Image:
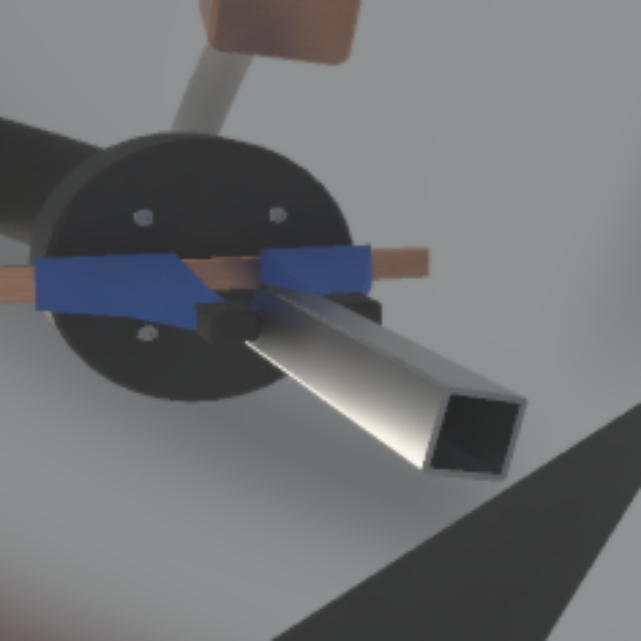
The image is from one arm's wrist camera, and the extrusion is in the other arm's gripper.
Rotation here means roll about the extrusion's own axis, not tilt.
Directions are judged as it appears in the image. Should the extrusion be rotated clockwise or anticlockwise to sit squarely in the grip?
anticlockwise
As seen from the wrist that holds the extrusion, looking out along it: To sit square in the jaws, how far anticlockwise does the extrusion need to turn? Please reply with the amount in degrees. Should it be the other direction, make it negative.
-16
